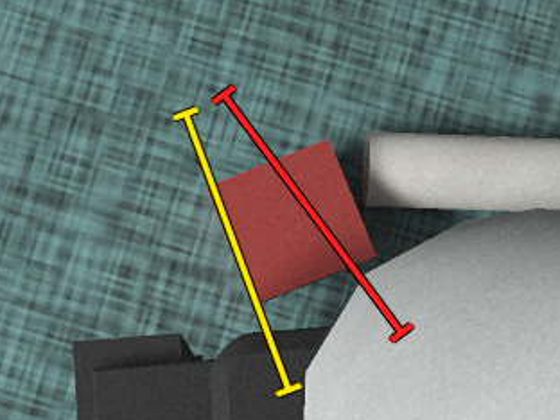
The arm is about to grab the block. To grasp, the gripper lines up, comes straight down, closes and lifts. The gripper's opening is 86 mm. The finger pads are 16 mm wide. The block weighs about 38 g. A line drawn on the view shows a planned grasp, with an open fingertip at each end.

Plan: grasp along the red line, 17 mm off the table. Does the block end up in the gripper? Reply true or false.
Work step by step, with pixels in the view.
Open fingertips: [223, 94] and [401, 332]
Way in: clear.
The fingers overlap it by 15 mm from their tips.
Width at the pads: 39 mm
Once gripped, the pads press on it about 5° from head-on.
Weight: about 38 g
Center of mass: [289, 225], 8 mm horizontally from the middle of where it's gripped
The pads can hold that.
Answer: true
